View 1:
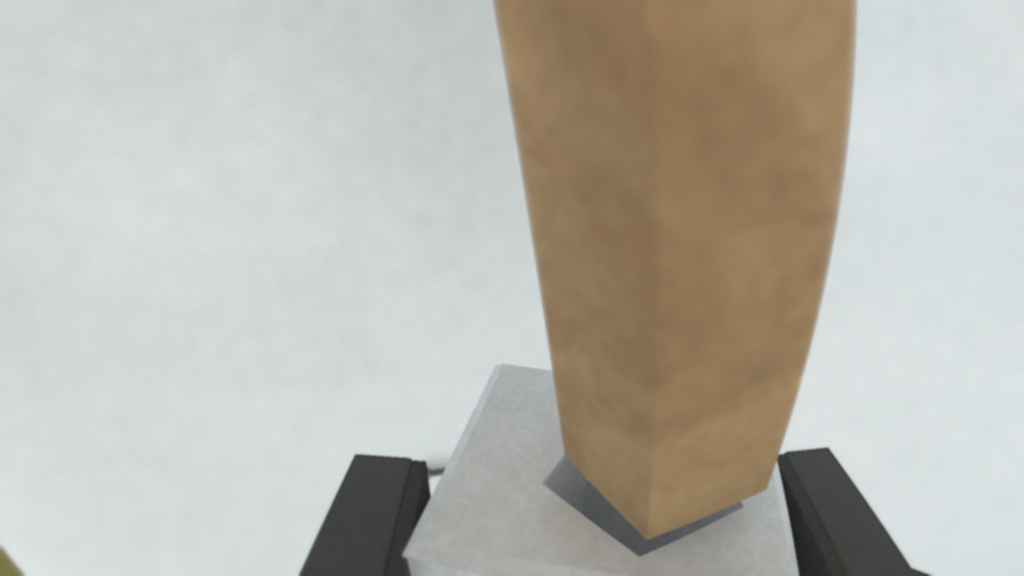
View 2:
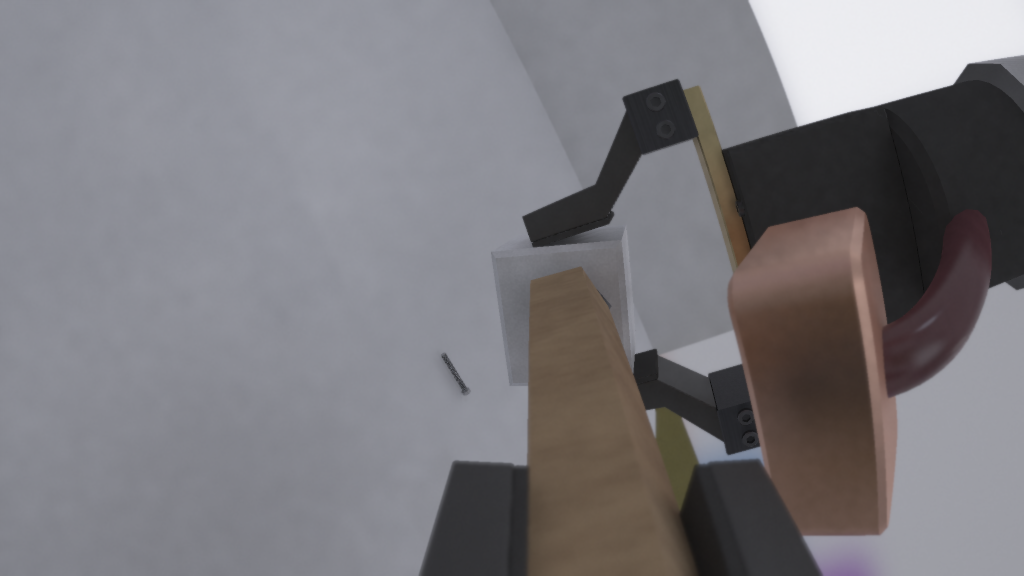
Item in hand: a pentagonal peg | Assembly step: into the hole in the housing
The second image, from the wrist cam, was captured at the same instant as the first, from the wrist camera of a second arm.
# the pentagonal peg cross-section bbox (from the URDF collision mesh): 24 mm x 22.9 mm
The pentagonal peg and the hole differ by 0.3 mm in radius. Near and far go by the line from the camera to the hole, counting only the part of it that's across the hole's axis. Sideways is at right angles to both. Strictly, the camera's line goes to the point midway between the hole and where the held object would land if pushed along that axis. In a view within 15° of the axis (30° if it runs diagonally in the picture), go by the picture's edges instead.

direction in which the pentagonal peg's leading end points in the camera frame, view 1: [0.15, 0.81, 0.56]
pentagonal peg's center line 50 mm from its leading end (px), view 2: (579, 394)
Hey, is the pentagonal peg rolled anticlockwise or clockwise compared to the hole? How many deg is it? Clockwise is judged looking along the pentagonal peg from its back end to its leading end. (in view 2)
clockwise, 9°
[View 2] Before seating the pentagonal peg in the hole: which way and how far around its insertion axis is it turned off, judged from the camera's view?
clockwise 9°
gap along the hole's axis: 4.8 mm
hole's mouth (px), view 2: (568, 308)
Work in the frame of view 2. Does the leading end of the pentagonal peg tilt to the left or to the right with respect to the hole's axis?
left
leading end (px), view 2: (565, 305)
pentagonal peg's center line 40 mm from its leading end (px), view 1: (681, 106)
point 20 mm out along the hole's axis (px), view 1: (673, 336)
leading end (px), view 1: (670, 448)
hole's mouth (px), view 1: (645, 474)
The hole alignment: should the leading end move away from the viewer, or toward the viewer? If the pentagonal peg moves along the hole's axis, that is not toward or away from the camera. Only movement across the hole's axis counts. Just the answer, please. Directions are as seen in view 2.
away
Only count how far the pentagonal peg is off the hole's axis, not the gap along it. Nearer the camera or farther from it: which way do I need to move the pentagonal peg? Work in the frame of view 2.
Farther from it.
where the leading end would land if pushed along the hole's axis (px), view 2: (567, 301)
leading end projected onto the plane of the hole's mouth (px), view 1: (663, 476)
